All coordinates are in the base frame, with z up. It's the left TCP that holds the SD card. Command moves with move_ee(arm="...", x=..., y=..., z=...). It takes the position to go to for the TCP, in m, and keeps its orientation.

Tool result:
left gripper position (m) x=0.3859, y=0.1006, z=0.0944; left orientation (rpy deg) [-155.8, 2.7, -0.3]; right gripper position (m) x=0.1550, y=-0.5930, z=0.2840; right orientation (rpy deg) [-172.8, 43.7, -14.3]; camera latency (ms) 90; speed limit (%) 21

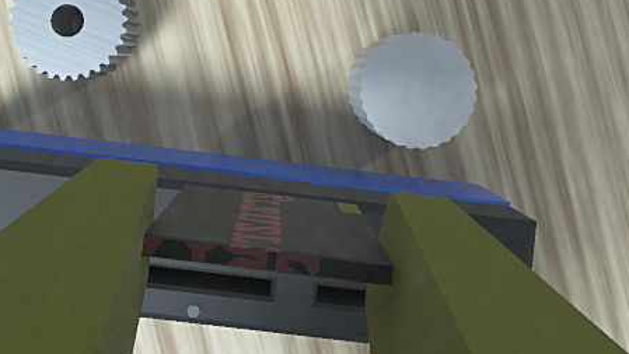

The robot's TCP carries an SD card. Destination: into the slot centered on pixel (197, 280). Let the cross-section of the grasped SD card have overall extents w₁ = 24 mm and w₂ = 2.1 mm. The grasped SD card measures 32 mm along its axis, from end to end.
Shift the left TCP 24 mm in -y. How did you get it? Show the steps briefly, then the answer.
Now at x=0.3859, y=0.1006, z=0.0944
Move by x=0.0000, y=-0.0240, z=0.0000
x: 0.3859 + 0.0000 = 0.3859
y: 0.1006 - 0.0240 = 0.0766
z: 0.0944 + 0.0000 = 0.0944
So: move_ee(arm="left", x=0.3859, y=0.0766, z=0.0944)
